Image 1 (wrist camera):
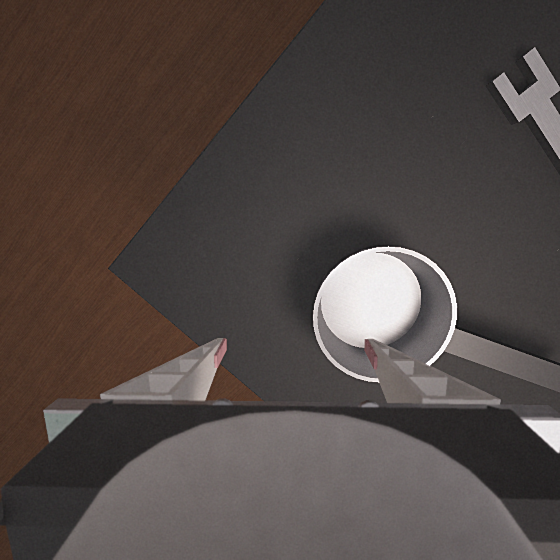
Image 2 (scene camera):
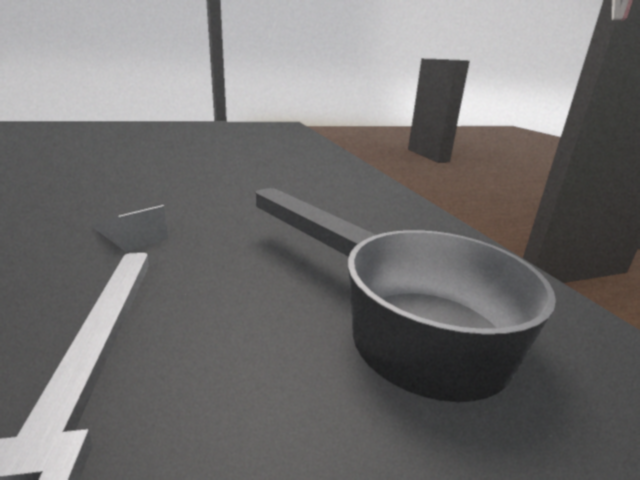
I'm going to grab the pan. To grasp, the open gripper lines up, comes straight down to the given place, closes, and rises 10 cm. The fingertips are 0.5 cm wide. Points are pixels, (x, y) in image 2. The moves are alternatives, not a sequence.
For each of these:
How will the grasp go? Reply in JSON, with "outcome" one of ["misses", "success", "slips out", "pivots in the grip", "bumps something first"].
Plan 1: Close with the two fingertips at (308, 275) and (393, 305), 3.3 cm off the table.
{"outcome": "pivots in the grip"}
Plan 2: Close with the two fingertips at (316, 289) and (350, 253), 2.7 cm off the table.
{"outcome": "bumps something first"}
